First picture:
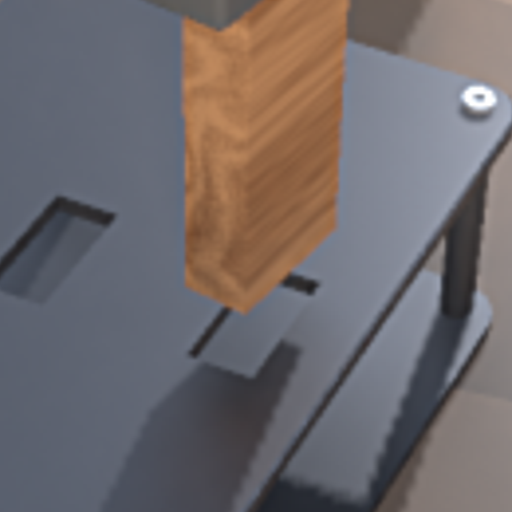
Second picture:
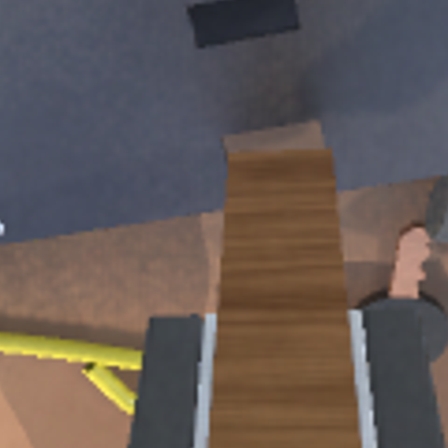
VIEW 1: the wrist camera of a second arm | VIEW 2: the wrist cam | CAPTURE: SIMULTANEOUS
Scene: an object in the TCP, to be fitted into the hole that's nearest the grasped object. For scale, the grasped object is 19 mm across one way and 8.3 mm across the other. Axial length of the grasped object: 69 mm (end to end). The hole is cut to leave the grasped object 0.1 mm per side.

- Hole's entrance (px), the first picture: (255, 318)
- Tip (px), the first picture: (261, 257)
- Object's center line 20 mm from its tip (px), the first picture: (265, 111)
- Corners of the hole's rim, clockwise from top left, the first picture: (257, 261), (321, 282), (252, 378), (186, 355)
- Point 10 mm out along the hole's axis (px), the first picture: (256, 250)
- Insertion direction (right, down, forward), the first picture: [-0.05, 0.61, 0.79]
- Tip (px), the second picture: (281, 169)
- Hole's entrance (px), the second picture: (273, 147)
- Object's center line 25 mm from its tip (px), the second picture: (282, 253)
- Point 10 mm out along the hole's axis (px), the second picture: (273, 176)
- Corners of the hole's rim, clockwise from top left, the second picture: (219, 137), (319, 120), (326, 157), (229, 173)
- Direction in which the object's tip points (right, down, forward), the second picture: [0.04, -0.53, 0.84]
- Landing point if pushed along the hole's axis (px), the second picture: (281, 146)
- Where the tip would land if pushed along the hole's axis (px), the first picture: (260, 311)

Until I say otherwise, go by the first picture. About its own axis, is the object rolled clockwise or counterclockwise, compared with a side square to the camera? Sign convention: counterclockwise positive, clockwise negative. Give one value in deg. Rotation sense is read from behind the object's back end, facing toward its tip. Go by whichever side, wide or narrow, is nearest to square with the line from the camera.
-33

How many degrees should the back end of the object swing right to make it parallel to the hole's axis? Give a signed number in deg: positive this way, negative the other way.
0

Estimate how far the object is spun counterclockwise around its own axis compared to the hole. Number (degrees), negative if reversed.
-8

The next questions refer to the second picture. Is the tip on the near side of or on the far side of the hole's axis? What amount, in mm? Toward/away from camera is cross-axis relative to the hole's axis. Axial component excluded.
0 mm
